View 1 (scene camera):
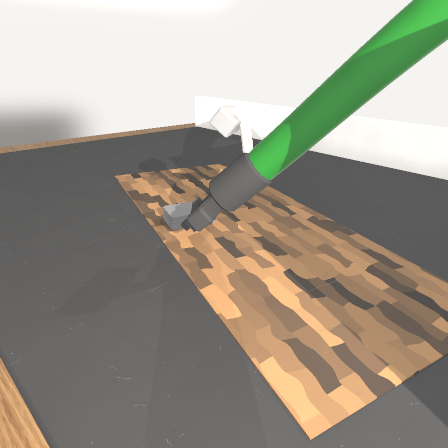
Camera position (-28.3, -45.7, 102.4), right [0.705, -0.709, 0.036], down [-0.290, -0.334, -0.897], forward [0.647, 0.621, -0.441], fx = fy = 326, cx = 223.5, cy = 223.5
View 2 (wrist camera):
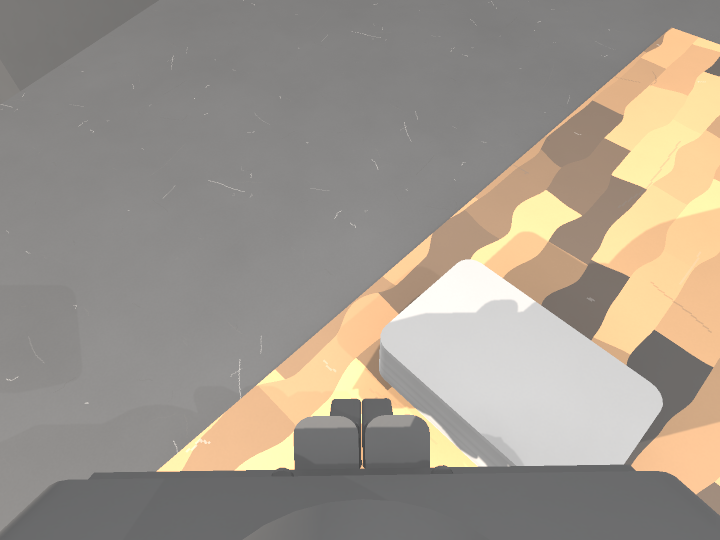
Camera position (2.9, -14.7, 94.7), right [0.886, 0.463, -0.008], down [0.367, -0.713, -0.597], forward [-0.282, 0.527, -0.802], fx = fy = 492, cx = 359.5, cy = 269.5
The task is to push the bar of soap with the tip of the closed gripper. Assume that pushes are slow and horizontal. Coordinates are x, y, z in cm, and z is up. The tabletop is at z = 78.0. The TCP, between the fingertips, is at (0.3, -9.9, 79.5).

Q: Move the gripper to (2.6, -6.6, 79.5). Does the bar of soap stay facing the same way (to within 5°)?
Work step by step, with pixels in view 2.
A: The push goes from (361, 419) to (466, 364).
In view 2, it goes mostly right.
The center of mass is at (506, 380). Projected to the push's height, it's at (509, 375).
The push's line passes above the center of mass.
Pushing right, above the center of mass, turns it clockwise.
Answer: No.

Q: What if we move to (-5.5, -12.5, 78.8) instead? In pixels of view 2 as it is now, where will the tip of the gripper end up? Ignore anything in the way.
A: (169, 418)
